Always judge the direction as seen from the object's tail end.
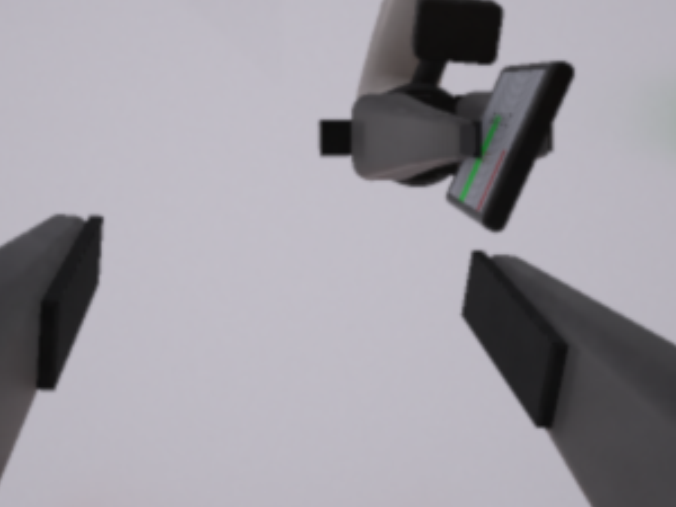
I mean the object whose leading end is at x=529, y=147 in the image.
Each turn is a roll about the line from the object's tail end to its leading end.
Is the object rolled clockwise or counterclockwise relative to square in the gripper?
counterclockwise
